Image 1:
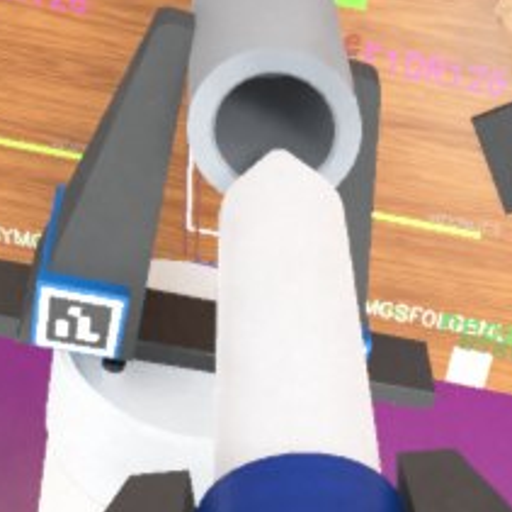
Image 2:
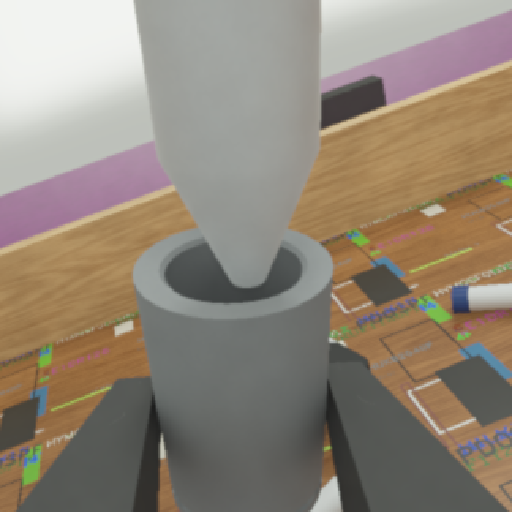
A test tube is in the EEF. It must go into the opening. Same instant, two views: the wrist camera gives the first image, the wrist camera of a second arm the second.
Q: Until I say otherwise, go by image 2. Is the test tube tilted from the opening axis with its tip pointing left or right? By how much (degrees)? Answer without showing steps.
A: 1.3 degrees right
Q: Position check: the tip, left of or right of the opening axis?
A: right
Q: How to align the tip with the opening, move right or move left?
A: left
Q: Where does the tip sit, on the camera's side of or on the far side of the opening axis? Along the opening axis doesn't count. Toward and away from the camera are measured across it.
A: camera's side
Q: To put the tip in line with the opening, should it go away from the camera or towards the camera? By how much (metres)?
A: 0.0044 m away
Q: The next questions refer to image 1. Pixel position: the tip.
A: (279, 162)
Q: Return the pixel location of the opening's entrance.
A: (275, 134)
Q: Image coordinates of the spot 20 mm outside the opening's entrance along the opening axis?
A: (281, 205)
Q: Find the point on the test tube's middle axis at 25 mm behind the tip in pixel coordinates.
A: (284, 253)
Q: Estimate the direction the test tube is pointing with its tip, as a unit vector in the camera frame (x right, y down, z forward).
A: [-0.09, -0.73, 0.68]
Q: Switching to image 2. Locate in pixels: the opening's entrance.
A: (233, 264)
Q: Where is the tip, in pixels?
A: (248, 278)
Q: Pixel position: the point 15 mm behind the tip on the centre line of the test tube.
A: (239, 164)
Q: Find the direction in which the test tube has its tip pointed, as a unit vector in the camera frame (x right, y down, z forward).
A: [0.04, 0.78, 0.62]
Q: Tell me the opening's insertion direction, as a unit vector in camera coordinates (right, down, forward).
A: [0.01, 0.78, 0.63]
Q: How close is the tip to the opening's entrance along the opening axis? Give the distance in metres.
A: 0.0002 m
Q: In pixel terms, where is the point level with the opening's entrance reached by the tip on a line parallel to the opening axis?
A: (248, 280)
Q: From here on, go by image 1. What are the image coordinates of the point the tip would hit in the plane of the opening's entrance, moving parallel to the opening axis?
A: (278, 162)
